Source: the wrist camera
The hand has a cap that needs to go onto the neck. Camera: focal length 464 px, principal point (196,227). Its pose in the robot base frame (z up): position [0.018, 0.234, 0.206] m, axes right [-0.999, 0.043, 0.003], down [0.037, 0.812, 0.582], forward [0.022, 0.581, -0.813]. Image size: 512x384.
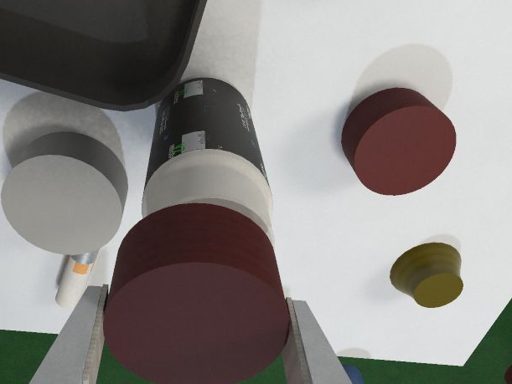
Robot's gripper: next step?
Shift the cap 3.8 mm right and 3.7 mm away from the camera. Then guide it straight on.
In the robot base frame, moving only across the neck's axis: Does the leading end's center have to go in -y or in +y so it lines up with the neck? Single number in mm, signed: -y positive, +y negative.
-3.7
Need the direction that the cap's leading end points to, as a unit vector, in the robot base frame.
[0.00, 0.00, -1.00]
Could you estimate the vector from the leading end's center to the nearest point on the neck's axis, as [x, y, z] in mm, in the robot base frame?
[-3.7, 3.7, 0.0]
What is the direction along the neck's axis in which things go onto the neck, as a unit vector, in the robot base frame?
[0.00, 0.00, -1.00]
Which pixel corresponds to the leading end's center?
(196,269)
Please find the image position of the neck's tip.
(208,252)
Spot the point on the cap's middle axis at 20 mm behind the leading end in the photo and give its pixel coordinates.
(196,324)
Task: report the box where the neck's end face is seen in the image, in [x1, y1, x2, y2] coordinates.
[145, 198, 272, 297]
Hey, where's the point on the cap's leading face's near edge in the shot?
(193,202)
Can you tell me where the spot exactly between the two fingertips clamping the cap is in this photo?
(196,306)
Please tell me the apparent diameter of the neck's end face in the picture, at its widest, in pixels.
127 px
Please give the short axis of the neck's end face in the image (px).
99 px
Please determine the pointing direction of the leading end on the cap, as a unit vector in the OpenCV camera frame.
[0.00, -0.59, 0.81]
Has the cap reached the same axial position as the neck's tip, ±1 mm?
No
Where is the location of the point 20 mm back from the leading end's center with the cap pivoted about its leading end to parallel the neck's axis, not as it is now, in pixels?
(196,324)
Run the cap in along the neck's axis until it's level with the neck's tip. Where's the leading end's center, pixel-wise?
(196,242)
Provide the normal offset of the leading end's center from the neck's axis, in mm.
5.3 mm
